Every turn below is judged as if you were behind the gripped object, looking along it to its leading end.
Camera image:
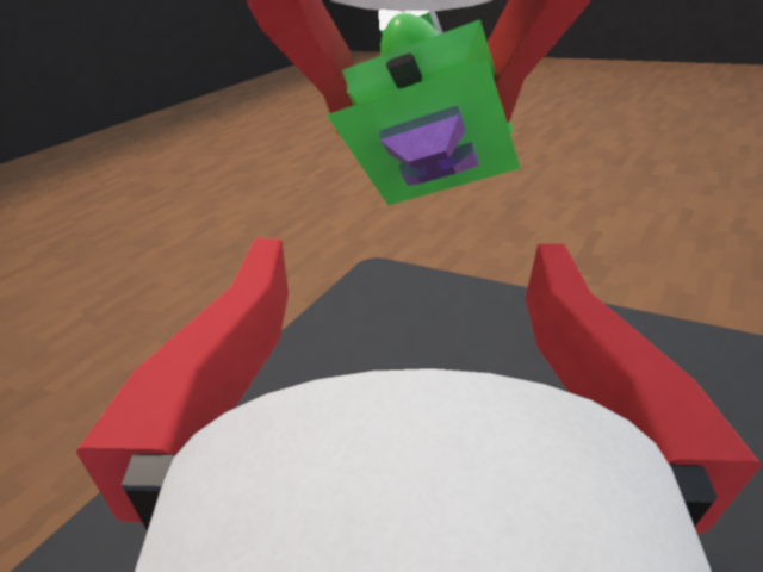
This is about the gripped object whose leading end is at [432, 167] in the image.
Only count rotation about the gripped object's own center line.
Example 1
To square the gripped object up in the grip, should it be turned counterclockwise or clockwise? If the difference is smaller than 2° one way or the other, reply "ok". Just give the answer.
counterclockwise
